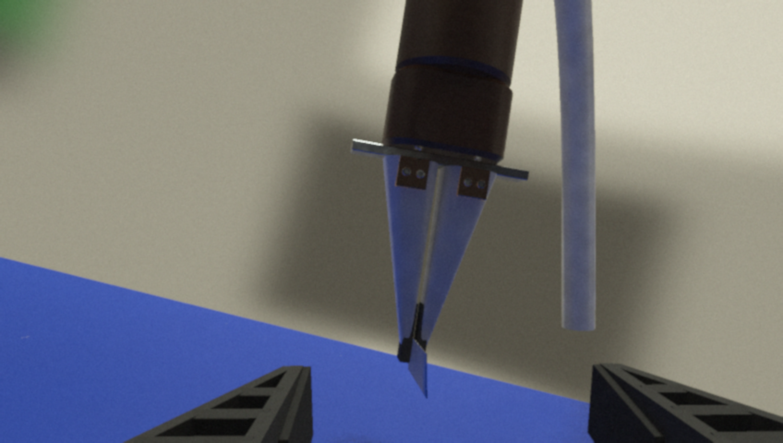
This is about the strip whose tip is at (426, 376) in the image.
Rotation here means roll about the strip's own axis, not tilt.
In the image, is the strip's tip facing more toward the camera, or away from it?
Toward
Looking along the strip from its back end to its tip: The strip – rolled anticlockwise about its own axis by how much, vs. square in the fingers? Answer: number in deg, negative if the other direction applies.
-9
